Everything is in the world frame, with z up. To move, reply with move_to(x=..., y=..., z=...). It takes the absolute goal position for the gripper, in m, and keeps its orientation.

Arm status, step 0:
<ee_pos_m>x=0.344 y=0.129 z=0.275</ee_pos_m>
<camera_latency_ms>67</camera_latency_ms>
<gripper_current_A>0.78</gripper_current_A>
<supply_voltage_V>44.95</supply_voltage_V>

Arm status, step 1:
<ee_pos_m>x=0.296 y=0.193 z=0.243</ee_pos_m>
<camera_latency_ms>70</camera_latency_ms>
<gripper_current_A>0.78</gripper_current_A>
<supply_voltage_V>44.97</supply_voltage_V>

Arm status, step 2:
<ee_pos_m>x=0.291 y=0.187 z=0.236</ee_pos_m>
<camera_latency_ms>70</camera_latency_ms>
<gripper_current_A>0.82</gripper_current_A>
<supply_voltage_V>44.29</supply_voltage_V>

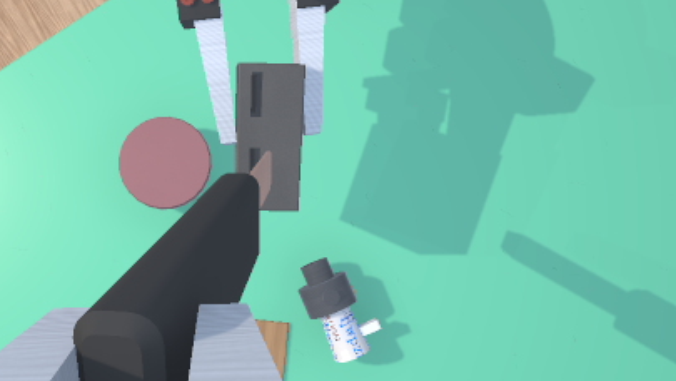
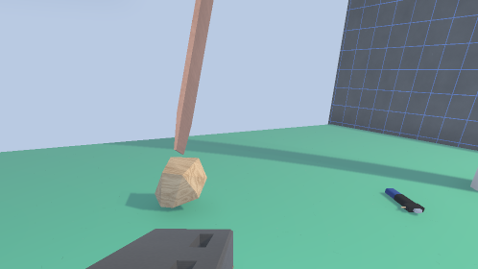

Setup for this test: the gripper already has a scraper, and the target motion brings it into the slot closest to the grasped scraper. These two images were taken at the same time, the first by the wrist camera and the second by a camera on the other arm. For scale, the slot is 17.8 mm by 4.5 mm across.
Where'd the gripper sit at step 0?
x=0.344 y=0.129 z=0.275
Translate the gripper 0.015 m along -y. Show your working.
Now at x=0.291 y=0.187 z=0.236
Move by x=0.000 y=-0.015 z=0.000
x: 0.291 + 0.000 = 0.291
y: 0.187 - 0.015 = 0.172
z: 0.236 + 0.000 = 0.236
Final answer: move_to(x=0.291, y=0.172, z=0.236)
